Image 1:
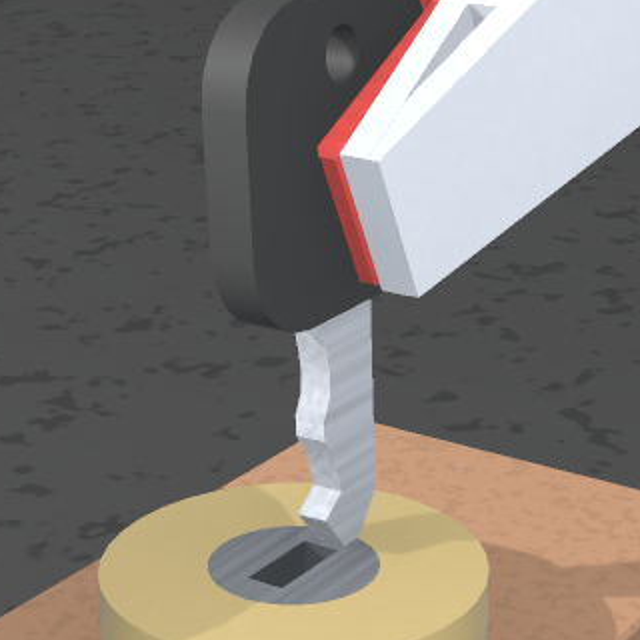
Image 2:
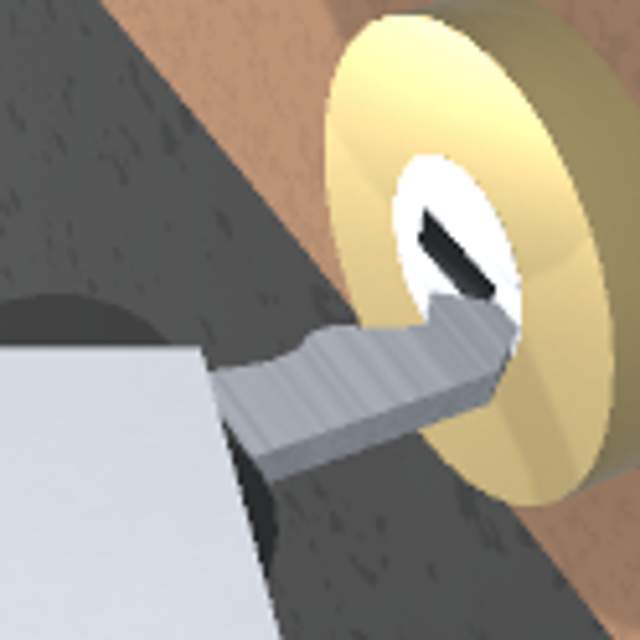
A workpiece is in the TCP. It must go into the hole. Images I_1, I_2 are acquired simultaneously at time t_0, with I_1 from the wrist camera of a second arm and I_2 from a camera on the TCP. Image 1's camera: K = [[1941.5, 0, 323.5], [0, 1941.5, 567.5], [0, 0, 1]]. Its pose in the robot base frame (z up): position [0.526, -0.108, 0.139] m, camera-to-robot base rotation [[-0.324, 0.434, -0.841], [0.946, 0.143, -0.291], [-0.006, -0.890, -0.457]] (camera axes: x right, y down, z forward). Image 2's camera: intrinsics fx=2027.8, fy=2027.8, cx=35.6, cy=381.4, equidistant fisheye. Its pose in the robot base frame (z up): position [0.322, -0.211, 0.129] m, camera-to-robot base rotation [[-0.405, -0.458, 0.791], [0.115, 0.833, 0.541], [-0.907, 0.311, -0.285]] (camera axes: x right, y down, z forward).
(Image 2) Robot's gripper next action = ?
Shift the workpiece 4.4 mm toward the top of the picture and 2.9 mm to the far side. Then guide it straight in.
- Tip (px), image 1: [338, 537]
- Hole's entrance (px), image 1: [293, 564]
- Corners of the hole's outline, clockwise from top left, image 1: [247, 578], [304, 540], [338, 550], [281, 589]
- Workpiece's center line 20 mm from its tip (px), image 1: [329, 286]
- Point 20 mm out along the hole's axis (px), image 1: [289, 310]
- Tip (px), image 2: [503, 331]
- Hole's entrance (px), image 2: [456, 264]
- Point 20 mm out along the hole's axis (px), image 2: [144, 373]
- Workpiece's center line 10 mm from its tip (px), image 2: [352, 382]
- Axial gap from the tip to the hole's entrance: 0.2 mm
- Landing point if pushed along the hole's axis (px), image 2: [506, 330]
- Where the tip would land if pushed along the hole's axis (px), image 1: [338, 539]
